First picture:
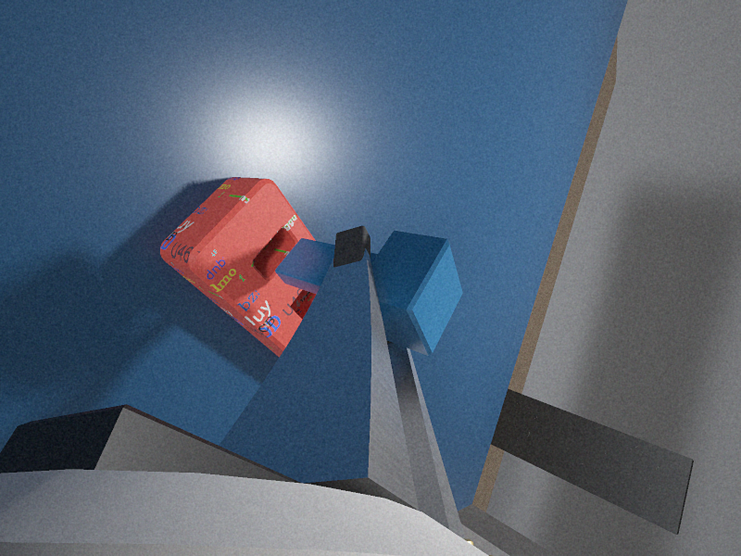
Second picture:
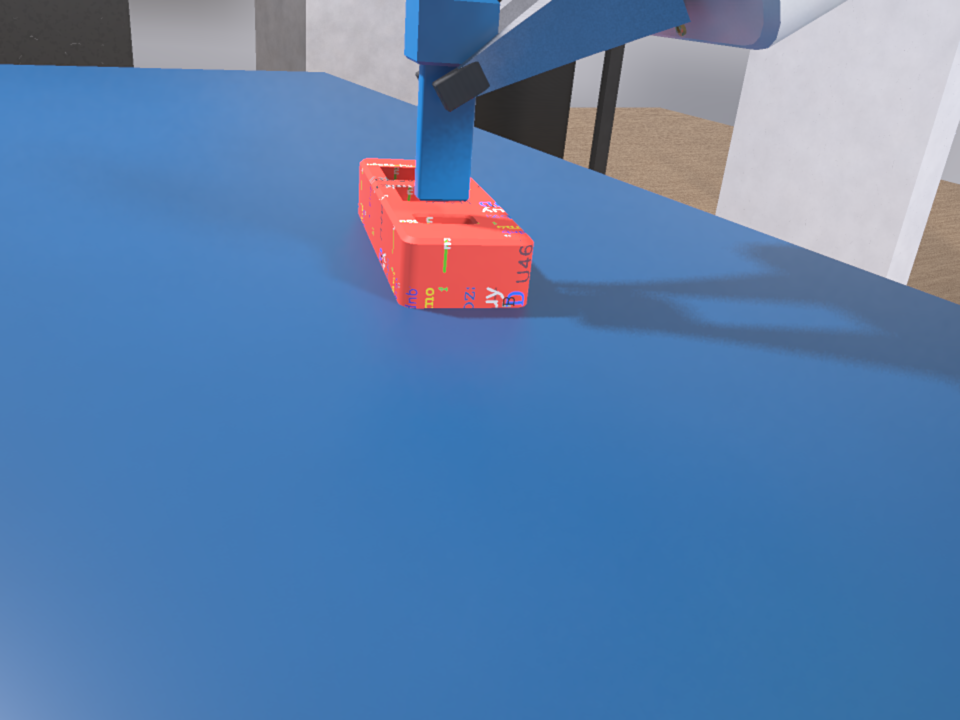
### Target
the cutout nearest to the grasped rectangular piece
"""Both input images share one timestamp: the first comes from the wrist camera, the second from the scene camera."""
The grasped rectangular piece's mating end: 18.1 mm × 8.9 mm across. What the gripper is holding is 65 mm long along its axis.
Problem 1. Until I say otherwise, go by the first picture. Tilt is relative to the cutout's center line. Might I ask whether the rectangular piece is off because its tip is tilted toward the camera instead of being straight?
Yes

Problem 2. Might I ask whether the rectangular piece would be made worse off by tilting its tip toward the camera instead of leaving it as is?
Yes

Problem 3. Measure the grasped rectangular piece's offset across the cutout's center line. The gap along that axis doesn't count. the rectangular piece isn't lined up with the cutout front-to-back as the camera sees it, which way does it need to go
forward, toward the camera

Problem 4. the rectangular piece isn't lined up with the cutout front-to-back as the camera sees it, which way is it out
back, away from the camera

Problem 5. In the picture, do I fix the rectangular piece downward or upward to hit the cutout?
Fix it upward in the picture.

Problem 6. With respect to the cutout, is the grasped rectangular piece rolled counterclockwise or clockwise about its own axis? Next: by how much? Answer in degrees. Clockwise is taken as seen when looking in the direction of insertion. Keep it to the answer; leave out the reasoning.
clockwise, 0.7°
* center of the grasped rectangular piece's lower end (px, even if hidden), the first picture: (292, 260)
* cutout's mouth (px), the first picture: (276, 253)
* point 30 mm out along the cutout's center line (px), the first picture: (330, 266)
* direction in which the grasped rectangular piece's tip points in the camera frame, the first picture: [-0.79, -0.21, 0.57]
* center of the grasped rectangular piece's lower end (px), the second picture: (441, 199)
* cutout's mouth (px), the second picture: (444, 218)
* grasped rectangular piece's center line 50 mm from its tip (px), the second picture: (449, 46)
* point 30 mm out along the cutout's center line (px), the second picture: (451, 130)
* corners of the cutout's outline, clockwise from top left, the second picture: (413, 213), (469, 215), (476, 223), (419, 222)
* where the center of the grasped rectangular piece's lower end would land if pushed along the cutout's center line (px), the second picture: (440, 215)
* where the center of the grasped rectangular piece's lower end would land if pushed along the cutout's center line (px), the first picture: (283, 257)

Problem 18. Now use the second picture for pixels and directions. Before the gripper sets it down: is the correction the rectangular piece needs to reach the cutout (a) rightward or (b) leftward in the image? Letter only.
a

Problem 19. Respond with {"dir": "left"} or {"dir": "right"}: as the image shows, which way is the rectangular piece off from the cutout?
{"dir": "left"}
